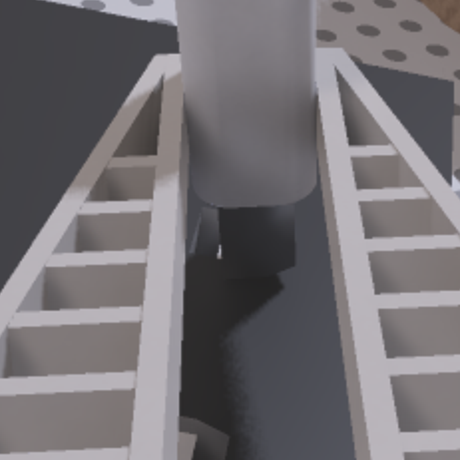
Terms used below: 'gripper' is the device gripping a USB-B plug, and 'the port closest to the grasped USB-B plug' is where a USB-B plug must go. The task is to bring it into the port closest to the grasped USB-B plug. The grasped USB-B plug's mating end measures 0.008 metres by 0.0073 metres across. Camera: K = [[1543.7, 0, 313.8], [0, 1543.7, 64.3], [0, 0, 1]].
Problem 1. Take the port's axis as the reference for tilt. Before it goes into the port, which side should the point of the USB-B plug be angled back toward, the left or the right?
It should be angled back toward the left.
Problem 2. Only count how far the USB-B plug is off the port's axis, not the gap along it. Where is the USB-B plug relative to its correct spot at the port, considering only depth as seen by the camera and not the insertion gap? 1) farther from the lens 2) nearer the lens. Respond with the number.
2
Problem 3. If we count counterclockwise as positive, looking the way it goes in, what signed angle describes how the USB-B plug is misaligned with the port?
10°
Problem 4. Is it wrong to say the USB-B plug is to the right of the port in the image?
No
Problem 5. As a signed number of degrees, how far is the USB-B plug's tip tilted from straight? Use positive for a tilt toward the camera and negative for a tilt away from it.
-17°
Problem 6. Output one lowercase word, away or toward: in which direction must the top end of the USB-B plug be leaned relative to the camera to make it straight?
away
